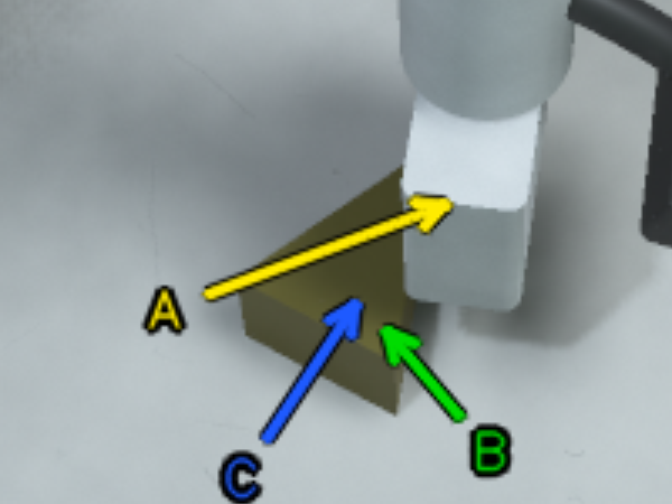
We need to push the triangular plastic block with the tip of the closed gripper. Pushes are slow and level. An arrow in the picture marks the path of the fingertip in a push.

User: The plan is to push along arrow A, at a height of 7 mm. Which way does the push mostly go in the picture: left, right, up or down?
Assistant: right

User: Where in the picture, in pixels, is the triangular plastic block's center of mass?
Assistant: (356, 290)

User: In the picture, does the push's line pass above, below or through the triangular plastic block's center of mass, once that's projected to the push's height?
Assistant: Above it

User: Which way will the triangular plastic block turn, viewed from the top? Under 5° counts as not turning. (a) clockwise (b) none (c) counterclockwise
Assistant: a
